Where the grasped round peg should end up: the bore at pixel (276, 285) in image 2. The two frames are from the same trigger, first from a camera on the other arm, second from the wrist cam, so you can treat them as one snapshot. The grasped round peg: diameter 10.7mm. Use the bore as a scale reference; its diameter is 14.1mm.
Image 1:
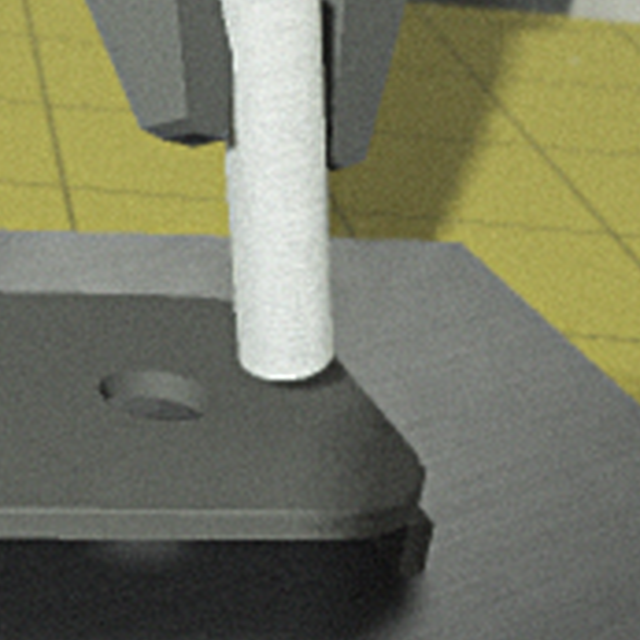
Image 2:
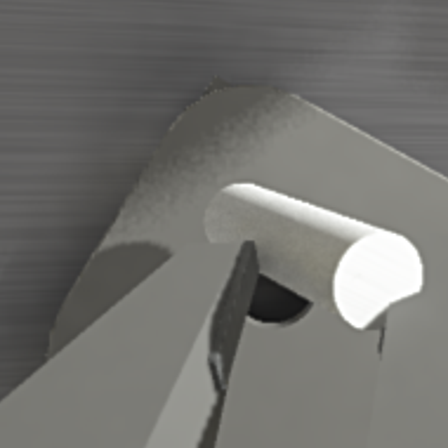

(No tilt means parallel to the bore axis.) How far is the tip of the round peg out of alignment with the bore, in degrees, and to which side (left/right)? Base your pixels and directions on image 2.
17 degrees, left
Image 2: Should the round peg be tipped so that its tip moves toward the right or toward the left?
Its tip should move toward the right.
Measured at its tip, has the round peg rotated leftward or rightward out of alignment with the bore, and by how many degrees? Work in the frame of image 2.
Leftward, 17°
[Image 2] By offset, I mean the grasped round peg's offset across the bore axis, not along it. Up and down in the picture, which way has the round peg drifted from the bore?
Up
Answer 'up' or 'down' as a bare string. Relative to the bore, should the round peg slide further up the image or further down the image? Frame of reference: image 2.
down
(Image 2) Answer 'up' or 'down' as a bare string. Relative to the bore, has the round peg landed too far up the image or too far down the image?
up
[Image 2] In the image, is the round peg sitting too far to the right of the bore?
No
